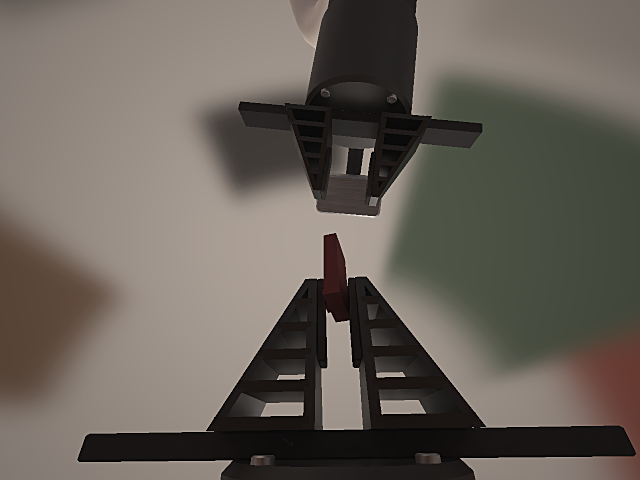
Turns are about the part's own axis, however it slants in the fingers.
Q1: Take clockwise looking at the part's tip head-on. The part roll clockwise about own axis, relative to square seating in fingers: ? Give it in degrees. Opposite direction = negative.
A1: 12

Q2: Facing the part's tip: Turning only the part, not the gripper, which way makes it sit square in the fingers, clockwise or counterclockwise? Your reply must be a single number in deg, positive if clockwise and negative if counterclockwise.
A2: -12

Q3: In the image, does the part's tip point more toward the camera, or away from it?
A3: away

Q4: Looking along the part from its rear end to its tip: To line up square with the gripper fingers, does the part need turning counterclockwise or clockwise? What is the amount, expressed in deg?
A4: clockwise, 12°
